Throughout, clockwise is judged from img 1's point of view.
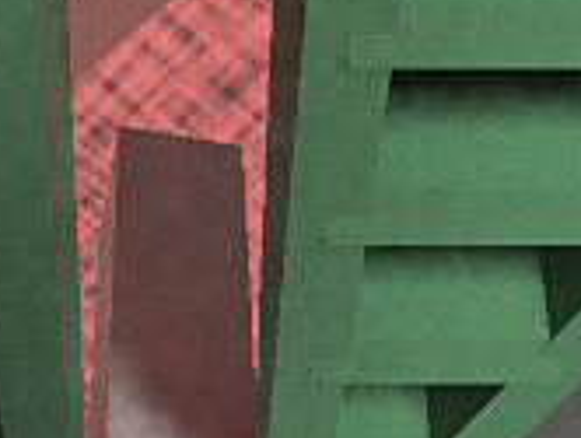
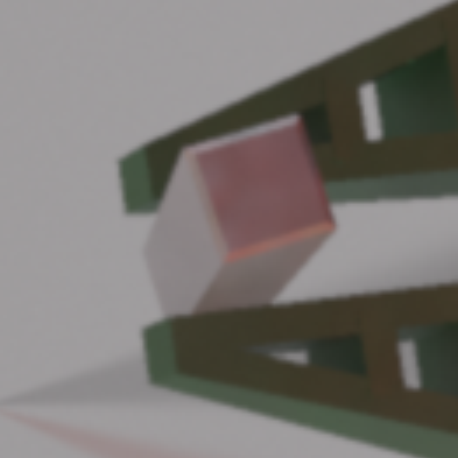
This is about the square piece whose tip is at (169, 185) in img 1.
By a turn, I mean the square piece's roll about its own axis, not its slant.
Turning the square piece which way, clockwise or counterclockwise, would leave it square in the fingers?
counterclockwise
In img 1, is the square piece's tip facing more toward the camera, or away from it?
away
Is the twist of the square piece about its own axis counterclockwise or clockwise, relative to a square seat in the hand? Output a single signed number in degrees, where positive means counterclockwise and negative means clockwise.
-10
